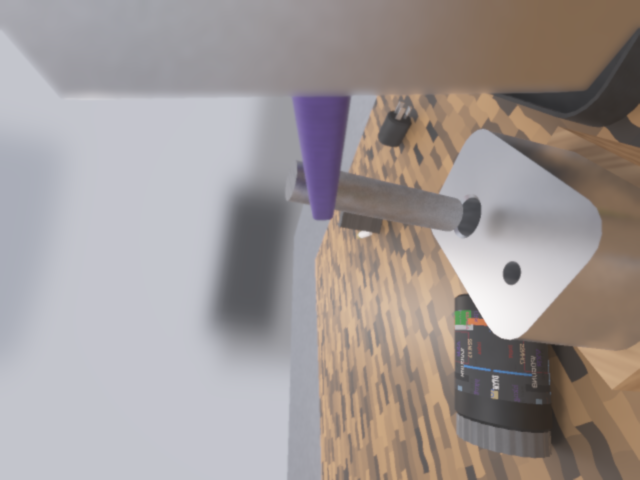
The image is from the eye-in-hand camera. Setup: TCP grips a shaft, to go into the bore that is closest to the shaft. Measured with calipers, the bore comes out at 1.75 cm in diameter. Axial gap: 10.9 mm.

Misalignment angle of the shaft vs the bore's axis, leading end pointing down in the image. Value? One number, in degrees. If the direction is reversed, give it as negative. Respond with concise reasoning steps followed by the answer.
Leading end at (450, 214)
50 mm back along its center line: (343, 191)
If it were straight, that would be at (337, 193)
The difference has a component of 2.7 px up in the image
At about 2.61 px/mm, that's 2.7 / 2.61 = 1.0 mm
Its tail end leans asin(1.0 / 50) = 1° that way, so its leading end points down in the image
Final answer: 1
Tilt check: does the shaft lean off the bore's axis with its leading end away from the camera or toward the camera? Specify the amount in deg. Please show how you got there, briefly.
Leading end at (450, 214)
50 mm back along its center line: (343, 191)
If it were straight, that would be at (337, 193)
The difference has a component of 3.9 px toward the camera
At about 0.61 px/mm, that's 3.9 / 0.61 = 6.4 mm
Its tail end leans asin(6.4 / 50) = 7° that way, so its leading end points away from the camera
Final answer: away, 7 deg
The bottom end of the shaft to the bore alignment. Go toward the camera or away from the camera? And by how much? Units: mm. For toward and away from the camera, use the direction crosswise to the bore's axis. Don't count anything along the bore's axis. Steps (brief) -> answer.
Leading end at (450, 214), bore at (466, 216)
Gap along the axis ≈ 10.9 mm
Pushed straight in, it lands at (472, 218)
Its miss has a component of 7.0 px toward the camera
Scale that way ≈ 1.39 px/mm
Offset = 7.0 / 1.39 = 5.0 mm
Final answer: away, 5.0 mm
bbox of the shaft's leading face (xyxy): [438, 197, 462, 231]
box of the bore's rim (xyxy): [454, 196, 479, 235]
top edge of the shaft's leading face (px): (454, 197)
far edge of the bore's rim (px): (455, 214)
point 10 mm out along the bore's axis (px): (446, 212)
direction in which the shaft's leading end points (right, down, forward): [0.93, 0.15, 0.33]
